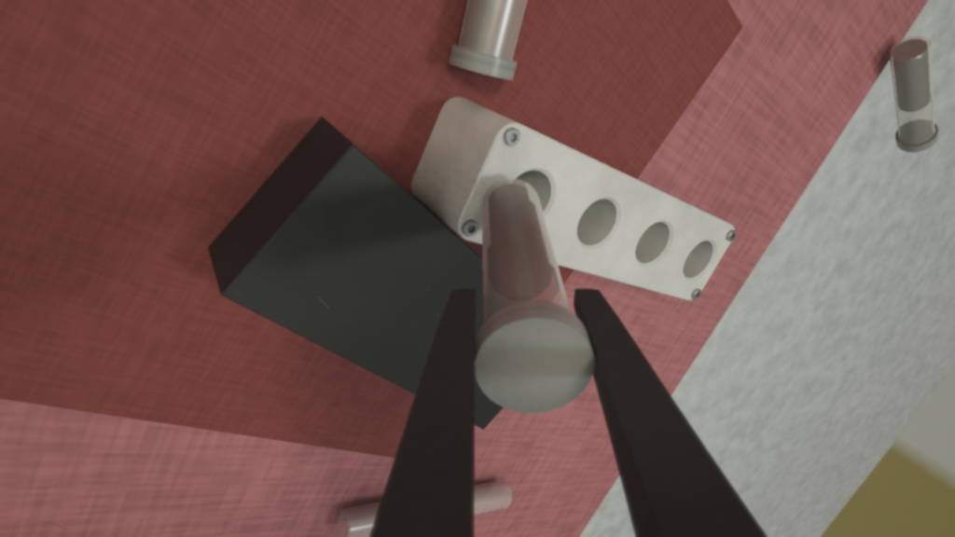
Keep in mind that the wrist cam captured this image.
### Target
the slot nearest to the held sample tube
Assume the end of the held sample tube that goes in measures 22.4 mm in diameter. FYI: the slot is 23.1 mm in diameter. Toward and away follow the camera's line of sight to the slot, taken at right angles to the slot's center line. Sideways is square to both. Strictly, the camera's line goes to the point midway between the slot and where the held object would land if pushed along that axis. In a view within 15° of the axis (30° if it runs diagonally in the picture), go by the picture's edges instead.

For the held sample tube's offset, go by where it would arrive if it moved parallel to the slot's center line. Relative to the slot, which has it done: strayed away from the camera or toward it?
toward

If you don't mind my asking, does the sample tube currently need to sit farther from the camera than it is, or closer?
farther

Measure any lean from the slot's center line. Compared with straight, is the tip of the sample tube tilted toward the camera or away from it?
The tip is tilted 25° away from the camera.

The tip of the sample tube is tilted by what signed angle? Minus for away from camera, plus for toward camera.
-25°

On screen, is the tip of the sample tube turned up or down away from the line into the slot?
up

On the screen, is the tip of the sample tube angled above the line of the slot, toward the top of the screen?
Yes

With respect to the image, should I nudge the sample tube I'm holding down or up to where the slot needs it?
up

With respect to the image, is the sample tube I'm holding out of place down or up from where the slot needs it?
down

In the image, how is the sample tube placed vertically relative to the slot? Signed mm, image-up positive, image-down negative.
-6.4 mm
